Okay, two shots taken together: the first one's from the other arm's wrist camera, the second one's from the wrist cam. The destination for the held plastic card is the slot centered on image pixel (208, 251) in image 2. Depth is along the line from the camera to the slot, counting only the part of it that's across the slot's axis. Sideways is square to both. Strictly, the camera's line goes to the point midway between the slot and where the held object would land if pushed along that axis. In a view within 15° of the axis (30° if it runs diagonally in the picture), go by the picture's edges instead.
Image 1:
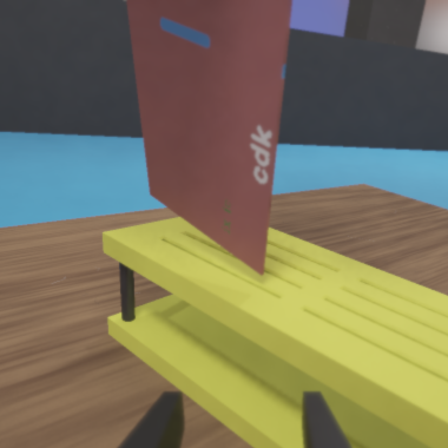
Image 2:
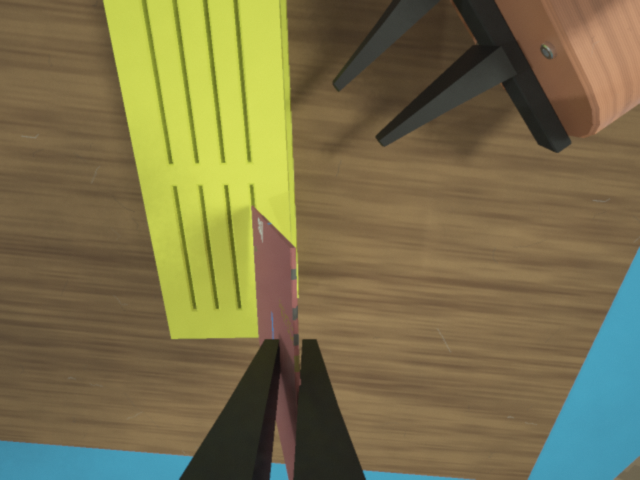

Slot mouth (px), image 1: [256, 250]
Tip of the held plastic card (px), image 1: [201, 231]
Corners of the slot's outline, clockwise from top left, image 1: [203, 228], [207, 227], [320, 276], [317, 277]
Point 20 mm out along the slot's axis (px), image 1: [262, 193]
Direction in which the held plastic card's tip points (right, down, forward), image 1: [-0.08, 0.72, 0.68]
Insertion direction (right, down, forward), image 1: [-0.10, 0.90, 0.43]
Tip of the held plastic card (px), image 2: [255, 274]
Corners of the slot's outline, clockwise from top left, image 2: [197, 187], [202, 187], [218, 308], [215, 308]
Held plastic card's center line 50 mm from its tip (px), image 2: [271, 323]
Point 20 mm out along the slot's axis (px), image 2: [194, 273]
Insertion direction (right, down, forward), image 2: [0.00, -0.38, 0.93]
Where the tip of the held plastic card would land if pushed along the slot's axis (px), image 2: [259, 264]
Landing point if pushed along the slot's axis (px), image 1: [200, 257]
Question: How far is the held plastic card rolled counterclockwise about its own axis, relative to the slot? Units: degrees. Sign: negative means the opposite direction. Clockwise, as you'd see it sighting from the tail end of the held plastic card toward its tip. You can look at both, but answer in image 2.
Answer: -1.2
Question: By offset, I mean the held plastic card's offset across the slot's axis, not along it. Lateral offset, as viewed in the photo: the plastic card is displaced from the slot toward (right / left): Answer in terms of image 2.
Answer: Right
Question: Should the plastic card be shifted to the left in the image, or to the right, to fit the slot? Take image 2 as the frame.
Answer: It should be shifted to the left.
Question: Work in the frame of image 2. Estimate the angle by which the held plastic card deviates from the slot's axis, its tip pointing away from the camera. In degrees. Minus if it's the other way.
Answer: 16.3
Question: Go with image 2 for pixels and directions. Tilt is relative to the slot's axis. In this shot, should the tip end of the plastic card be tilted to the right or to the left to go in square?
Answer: It should be tilted to the right.
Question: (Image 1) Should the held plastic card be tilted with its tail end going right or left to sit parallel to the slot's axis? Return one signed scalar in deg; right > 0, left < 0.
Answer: 1.9
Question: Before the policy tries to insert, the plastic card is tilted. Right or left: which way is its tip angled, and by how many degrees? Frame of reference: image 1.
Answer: Right, 1.9 degrees
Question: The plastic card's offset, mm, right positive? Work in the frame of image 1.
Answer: -18.5 mm
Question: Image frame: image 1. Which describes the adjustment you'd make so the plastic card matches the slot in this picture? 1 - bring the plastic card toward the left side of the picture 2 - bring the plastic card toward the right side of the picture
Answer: 2
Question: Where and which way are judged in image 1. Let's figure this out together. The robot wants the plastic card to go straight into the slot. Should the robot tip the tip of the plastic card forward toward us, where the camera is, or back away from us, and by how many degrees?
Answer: Forward toward us, 17.5 degrees.
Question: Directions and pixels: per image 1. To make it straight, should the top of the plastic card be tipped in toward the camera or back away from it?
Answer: It should be tipped 17.5 degrees back away from the camera.
